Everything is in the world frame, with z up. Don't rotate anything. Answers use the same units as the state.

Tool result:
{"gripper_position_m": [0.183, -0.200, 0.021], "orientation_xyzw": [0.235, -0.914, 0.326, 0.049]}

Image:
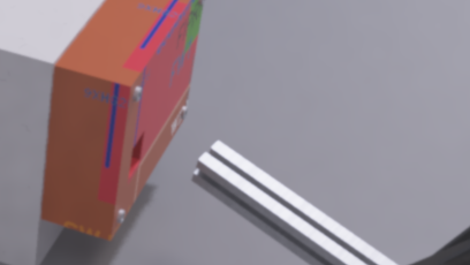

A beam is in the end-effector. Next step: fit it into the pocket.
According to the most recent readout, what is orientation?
[0.235, -0.914, 0.326, 0.049]
